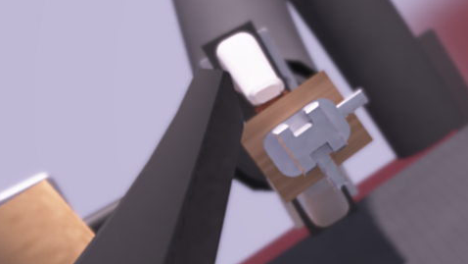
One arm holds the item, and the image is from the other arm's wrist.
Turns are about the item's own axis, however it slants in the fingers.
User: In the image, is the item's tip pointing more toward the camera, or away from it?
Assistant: Toward

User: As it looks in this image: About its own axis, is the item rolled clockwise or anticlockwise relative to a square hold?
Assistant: Anticlockwise

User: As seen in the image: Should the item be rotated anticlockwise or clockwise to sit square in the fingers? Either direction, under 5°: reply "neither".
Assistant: Clockwise
